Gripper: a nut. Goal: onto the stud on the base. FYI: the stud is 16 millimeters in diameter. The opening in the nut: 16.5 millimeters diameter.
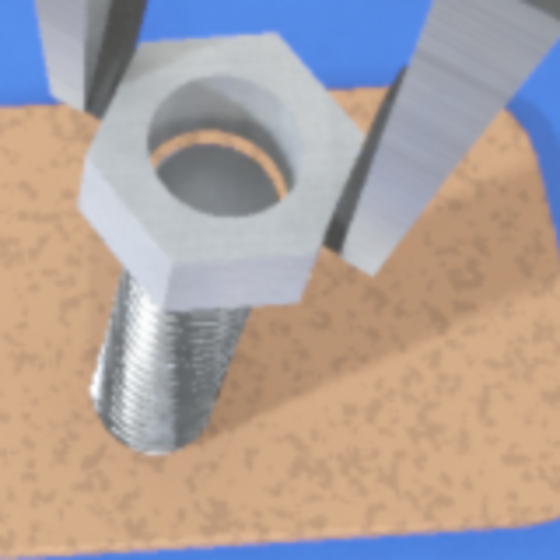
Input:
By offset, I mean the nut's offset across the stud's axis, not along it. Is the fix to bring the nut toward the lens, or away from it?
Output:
Away from the lens, 1 mm.
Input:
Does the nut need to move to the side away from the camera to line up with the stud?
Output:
Yes
